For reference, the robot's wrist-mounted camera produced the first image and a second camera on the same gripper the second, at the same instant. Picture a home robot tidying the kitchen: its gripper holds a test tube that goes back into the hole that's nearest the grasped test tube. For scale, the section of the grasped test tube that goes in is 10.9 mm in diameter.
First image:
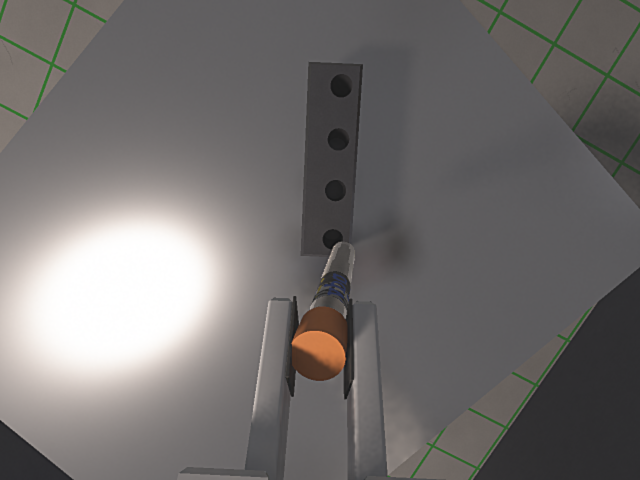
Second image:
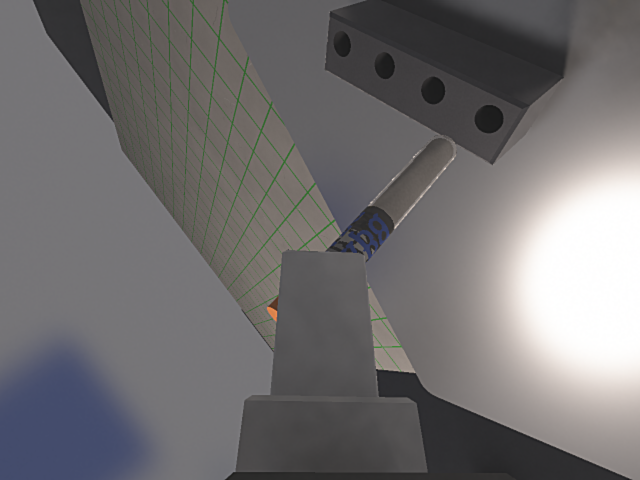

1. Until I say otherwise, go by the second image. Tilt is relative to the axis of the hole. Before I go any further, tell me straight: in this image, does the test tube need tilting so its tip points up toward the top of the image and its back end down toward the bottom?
No
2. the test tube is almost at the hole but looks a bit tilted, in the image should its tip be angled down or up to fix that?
its tip should be angled down.
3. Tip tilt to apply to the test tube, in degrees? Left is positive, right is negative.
-5°
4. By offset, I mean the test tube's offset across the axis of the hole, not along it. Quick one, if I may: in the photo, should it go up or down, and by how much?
Down, 4.4 mm
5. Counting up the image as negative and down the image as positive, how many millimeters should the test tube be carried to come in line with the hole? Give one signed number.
+4.4 mm
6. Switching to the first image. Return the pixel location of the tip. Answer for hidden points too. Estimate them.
(343, 252)
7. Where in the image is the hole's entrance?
(332, 239)
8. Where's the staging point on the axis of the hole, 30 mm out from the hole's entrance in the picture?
(333, 248)
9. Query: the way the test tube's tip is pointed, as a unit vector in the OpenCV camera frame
[0.14, -0.25, 0.96]
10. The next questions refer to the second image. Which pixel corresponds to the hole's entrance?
(488, 119)
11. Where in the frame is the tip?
(443, 147)
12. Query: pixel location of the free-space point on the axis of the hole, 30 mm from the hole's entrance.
(452, 147)
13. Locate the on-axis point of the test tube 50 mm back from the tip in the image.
(362, 238)
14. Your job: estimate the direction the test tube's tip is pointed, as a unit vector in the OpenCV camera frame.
[0.63, -0.65, 0.42]
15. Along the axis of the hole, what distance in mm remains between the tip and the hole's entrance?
39.2 mm
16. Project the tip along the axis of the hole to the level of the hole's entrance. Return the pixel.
(493, 109)
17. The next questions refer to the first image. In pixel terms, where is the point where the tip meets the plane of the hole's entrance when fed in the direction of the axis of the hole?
(340, 239)
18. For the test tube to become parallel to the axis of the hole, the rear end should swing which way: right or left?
right
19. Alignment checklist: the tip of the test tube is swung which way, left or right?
right
